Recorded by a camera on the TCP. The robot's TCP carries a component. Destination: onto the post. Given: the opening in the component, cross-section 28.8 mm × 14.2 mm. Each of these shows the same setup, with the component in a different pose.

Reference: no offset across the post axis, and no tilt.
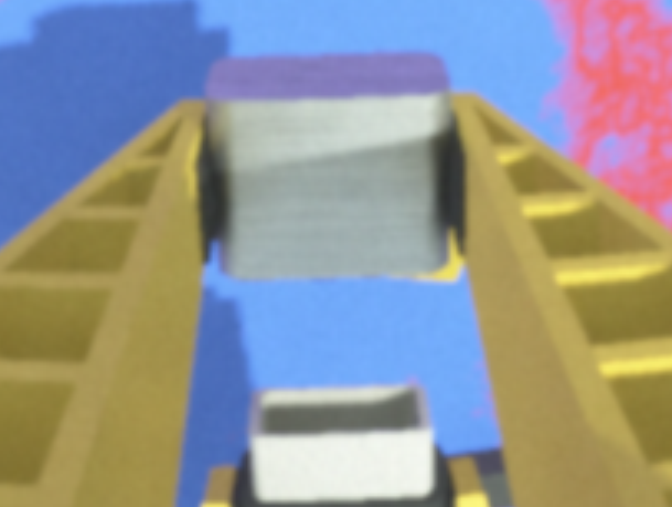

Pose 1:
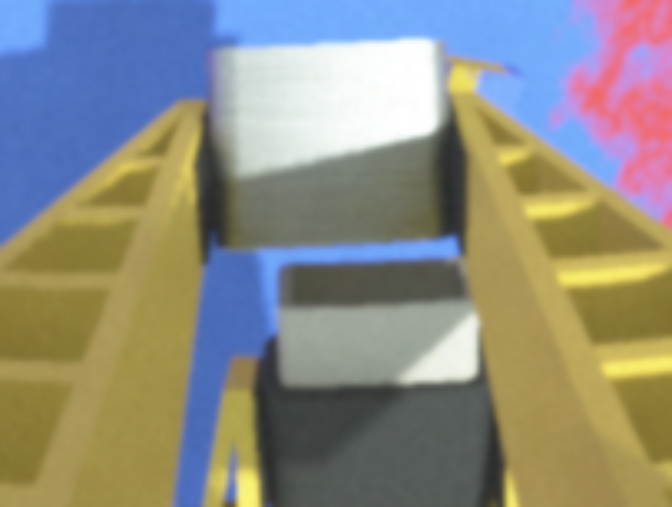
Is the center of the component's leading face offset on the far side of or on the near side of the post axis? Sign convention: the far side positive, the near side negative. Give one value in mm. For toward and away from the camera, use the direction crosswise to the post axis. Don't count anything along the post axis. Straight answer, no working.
+1.5
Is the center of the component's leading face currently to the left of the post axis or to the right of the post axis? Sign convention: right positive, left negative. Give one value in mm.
-5.6
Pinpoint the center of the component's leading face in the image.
(333, 237)

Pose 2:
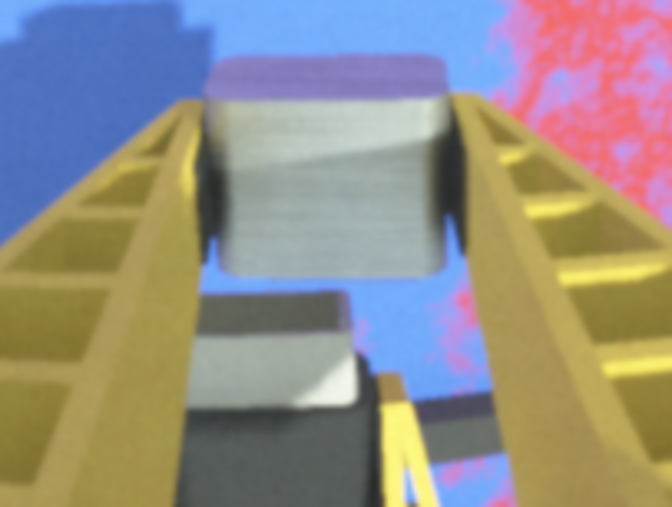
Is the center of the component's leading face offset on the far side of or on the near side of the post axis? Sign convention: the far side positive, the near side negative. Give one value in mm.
-3.5
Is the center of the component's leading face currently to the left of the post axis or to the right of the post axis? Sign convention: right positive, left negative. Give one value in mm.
+11.1
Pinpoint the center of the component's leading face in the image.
(333, 249)

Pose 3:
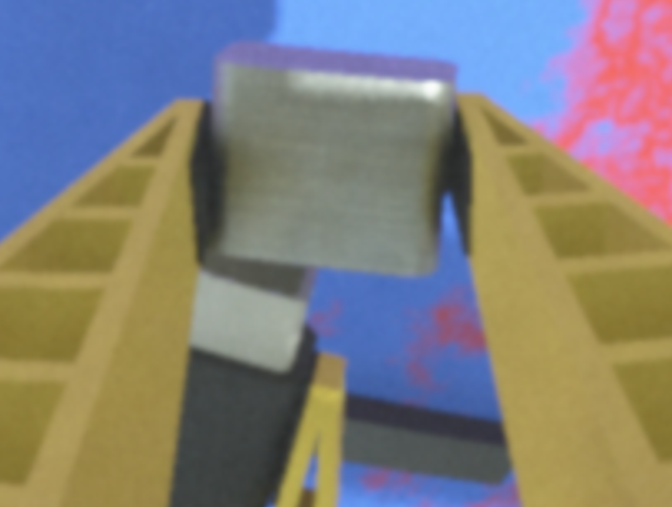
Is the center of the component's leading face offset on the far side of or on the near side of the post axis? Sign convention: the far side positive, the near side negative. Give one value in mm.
-4.7
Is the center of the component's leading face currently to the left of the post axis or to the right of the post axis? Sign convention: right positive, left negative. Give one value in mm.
+13.6
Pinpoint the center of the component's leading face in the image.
(325, 245)

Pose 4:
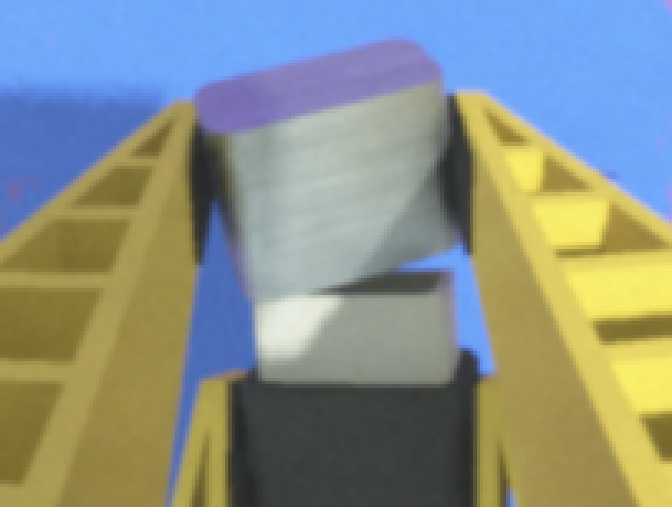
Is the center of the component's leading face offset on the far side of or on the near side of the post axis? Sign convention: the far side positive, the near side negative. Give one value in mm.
+2.7
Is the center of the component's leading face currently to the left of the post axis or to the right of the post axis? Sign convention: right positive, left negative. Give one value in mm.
-1.0
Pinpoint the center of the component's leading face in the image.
(344, 248)

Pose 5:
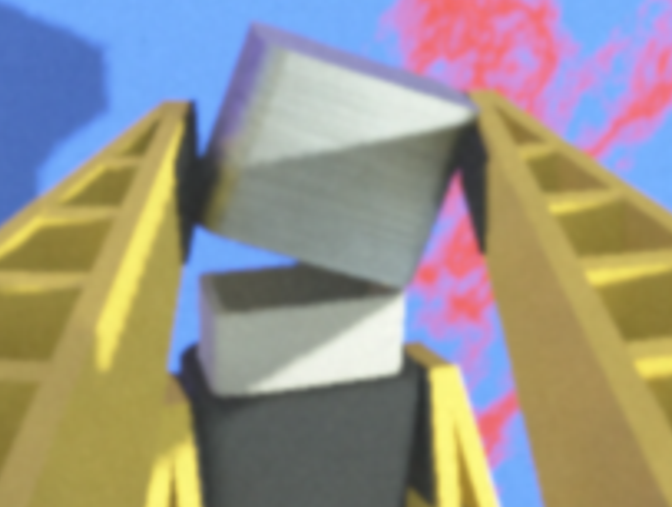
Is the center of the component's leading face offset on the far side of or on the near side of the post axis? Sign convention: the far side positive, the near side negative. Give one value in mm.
+2.3
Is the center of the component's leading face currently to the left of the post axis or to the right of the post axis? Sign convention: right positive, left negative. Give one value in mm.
-0.5
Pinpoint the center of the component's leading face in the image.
(298, 240)

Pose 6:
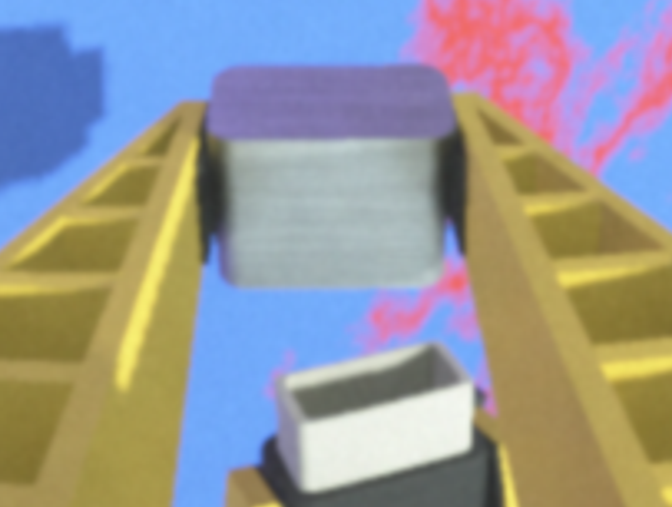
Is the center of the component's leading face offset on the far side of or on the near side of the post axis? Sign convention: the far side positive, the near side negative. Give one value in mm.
+8.0
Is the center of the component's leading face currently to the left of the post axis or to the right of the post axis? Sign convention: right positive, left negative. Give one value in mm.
-5.7
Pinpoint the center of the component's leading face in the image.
(331, 249)

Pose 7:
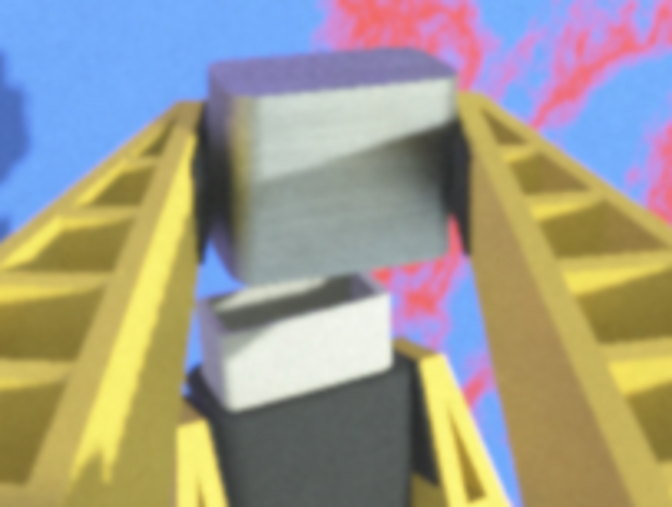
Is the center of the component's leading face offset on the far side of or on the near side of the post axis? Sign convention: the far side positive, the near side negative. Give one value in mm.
-6.3
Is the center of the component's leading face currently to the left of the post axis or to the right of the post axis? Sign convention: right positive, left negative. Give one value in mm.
+6.0
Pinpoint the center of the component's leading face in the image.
(329, 248)
